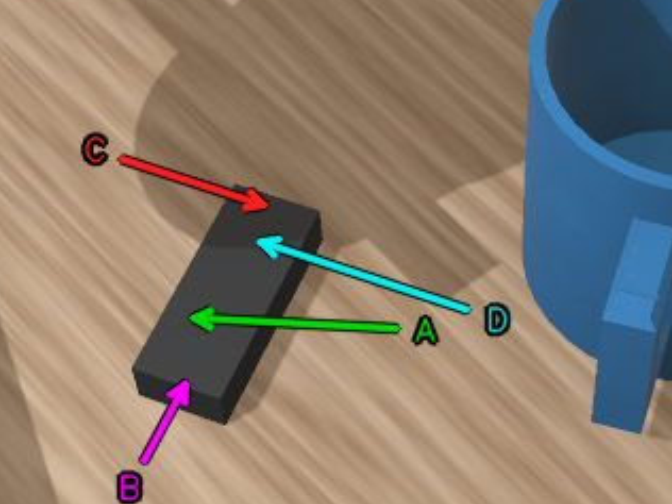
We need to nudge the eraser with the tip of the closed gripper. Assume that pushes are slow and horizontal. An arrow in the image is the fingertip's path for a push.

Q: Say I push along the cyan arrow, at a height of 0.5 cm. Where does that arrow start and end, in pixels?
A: From (467, 309) to (260, 241)

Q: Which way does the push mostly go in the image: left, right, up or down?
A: left

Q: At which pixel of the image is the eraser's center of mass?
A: (230, 301)

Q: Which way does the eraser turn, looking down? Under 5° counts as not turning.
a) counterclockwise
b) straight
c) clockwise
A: a
